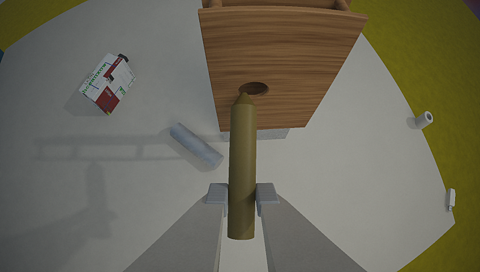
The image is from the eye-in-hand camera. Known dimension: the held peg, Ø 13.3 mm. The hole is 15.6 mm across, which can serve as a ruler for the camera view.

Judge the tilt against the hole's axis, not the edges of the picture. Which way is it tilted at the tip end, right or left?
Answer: right

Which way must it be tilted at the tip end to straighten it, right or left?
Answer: left

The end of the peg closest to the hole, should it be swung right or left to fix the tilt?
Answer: It should be swung left.

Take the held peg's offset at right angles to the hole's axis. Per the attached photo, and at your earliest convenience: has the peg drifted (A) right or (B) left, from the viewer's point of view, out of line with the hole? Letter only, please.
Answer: B

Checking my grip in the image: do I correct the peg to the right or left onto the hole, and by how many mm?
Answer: Right, 5 mm

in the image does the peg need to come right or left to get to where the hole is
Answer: right

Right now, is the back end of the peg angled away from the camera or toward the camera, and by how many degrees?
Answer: Away from the camera, 11 degrees
